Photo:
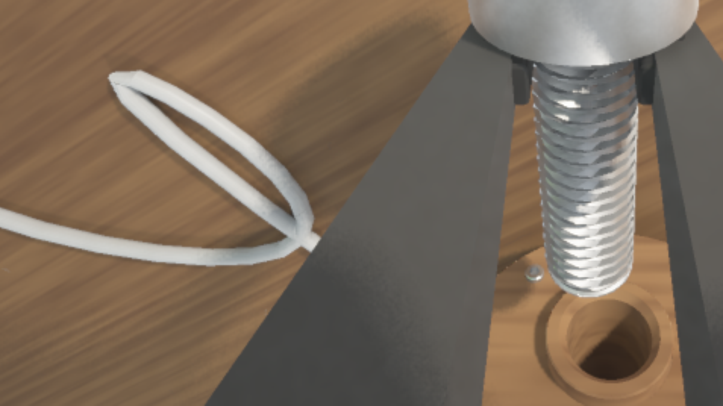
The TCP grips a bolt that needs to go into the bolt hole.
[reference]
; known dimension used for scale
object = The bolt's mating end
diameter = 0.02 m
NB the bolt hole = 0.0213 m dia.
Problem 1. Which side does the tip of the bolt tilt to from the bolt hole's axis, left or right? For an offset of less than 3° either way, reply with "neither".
neither
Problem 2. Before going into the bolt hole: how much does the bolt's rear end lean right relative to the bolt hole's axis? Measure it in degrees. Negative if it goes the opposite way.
-1
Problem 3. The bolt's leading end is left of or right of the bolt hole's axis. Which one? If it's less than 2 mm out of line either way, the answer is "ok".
left
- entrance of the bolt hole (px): (609, 331)
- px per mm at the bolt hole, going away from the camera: 3.8
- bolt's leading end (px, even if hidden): (589, 259)
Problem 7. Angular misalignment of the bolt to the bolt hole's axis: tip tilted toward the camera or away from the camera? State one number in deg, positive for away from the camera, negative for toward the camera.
5
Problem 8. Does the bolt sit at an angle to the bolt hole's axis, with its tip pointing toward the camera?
no
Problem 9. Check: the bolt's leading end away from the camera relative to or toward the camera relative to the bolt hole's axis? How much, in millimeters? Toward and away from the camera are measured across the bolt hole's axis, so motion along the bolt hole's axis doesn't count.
toward, 2.0 mm
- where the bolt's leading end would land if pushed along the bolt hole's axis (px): (589, 338)
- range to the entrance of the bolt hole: 16.8 cm
